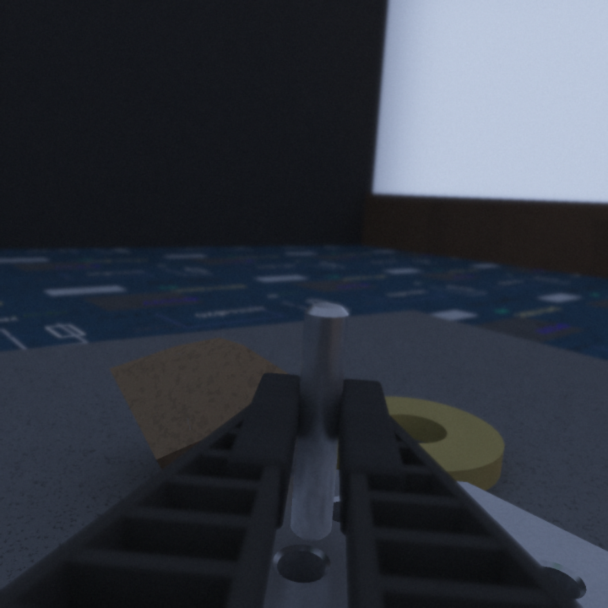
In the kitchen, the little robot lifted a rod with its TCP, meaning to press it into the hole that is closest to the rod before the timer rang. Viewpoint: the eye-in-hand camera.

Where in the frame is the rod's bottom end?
x=310, y=532

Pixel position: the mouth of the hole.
x=301, y=562

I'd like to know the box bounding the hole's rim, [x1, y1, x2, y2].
[277, 547, 326, 579]

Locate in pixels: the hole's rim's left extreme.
x=277, y=560

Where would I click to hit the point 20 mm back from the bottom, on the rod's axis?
x=318, y=419

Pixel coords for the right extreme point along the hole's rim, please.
x=326, y=564

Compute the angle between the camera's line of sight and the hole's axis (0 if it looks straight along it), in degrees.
53.6

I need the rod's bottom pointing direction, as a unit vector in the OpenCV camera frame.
[-0.06, 0.98, 0.19]

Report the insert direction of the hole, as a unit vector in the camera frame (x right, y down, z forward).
[-0.06, 0.98, 0.19]

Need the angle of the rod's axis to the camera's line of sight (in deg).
56.3

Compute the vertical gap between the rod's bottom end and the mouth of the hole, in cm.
0.29

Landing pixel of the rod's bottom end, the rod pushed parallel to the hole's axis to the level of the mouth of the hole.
x=309, y=548

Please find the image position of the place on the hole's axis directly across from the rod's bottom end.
x=303, y=546

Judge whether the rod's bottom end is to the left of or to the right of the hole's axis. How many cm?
0.11 cm right

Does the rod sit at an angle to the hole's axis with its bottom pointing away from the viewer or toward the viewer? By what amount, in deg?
0.0°

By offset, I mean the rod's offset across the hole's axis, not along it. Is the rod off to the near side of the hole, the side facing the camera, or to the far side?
far

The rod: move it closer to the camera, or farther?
Closer
